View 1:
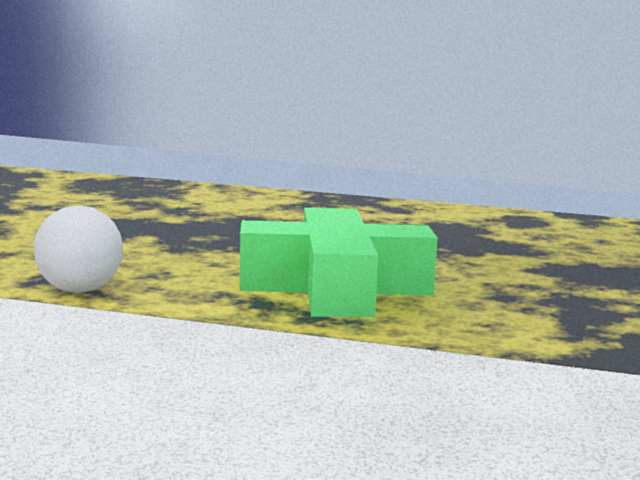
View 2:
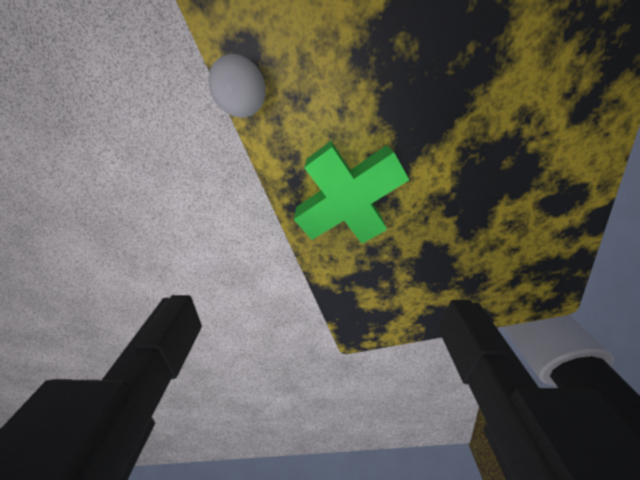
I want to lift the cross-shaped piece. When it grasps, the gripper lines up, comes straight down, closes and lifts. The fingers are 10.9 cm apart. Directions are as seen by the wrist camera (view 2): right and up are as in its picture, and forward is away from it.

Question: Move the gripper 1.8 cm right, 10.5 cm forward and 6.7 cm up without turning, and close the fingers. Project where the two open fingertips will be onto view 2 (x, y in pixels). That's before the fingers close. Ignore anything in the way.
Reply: (278, 198) and (403, 200)

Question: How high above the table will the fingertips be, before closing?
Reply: 1.7 cm

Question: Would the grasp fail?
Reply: No
